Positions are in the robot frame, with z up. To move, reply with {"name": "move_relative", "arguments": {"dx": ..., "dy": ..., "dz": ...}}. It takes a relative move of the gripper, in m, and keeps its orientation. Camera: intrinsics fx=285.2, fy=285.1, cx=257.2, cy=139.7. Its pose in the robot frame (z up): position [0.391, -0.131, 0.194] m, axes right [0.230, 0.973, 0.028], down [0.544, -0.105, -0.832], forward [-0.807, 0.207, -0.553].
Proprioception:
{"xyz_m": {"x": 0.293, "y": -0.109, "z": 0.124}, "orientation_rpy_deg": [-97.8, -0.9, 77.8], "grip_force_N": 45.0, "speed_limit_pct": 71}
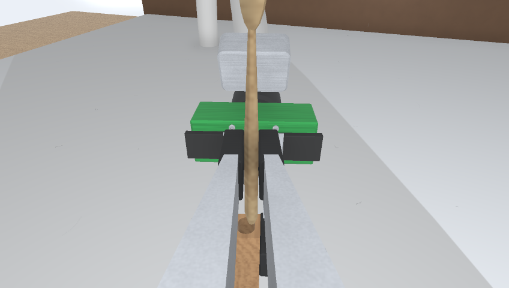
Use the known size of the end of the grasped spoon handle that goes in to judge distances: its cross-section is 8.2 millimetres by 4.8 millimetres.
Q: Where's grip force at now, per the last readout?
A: 45.0 N

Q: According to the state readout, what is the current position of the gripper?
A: {"x": 0.293, "y": -0.109, "z": 0.124}

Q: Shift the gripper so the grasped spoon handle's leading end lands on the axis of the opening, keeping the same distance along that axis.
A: {"name": "move_relative", "arguments": {"dx": -0.002, "dy": -0.002, "dz": 0.000}}
